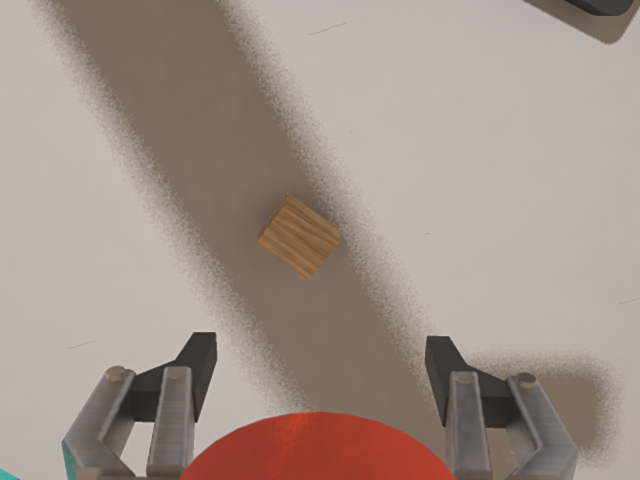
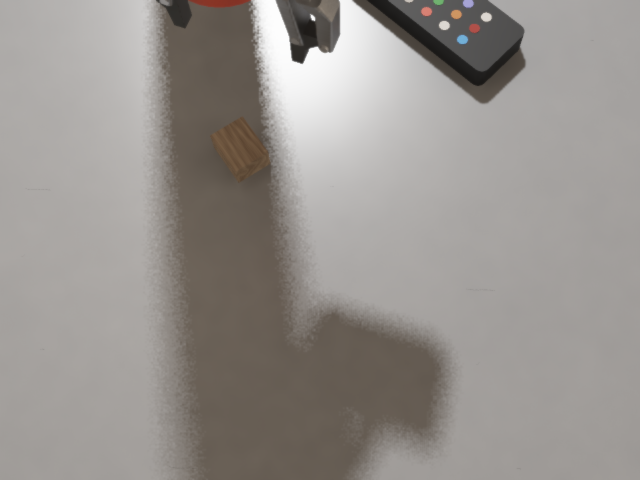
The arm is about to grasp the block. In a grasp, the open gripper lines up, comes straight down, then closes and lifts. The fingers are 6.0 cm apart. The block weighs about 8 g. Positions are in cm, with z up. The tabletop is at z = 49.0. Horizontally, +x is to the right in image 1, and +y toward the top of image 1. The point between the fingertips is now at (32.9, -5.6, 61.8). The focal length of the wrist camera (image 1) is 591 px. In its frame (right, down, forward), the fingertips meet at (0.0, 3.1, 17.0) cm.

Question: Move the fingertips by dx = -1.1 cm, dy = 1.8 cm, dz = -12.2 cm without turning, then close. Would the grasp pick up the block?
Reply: No.

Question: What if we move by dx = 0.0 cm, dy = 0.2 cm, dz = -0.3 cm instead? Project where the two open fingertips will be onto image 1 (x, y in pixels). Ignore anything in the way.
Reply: (218, 334) and (424, 337)

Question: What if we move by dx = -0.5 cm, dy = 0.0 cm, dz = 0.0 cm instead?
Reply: (198, 346) and (406, 349)
